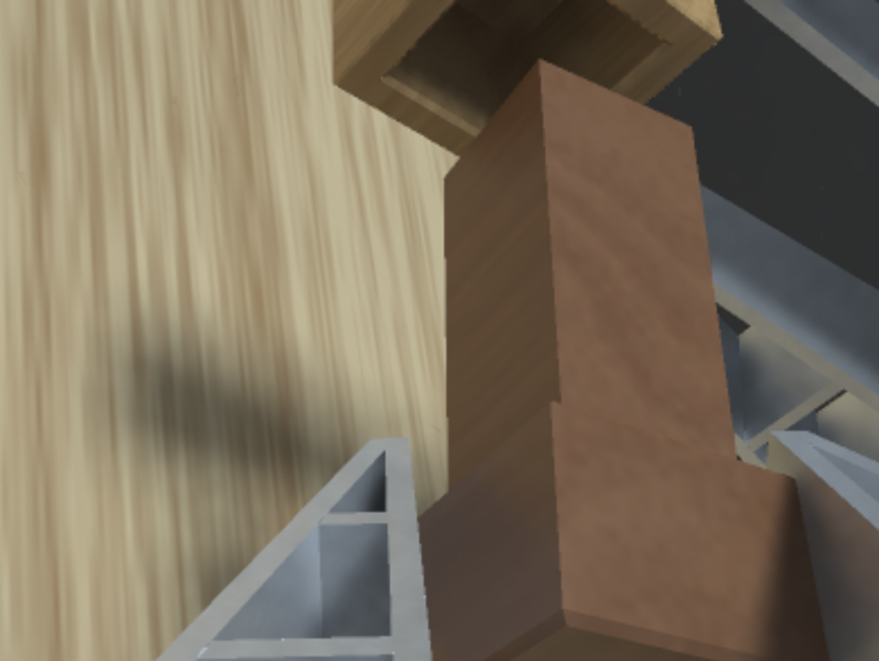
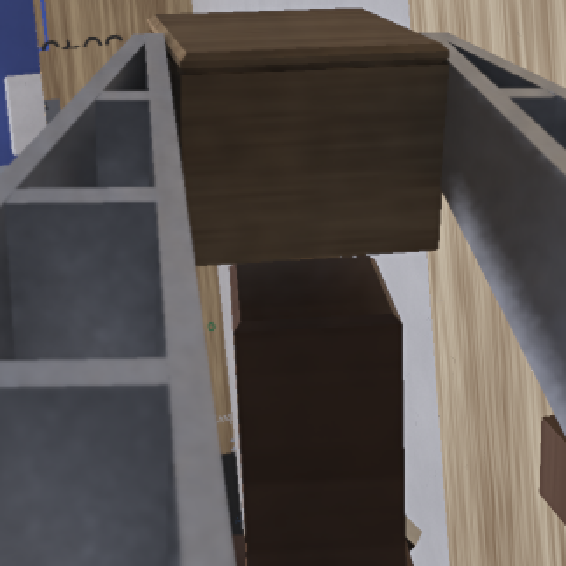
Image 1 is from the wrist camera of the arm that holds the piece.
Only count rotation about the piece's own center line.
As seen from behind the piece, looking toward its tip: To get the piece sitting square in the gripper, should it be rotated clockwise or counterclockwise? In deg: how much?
28° counterclockwise

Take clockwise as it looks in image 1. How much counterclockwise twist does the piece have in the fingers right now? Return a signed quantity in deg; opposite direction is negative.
-28

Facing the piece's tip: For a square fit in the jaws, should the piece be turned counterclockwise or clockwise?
Clockwise

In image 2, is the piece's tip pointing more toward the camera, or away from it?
Toward
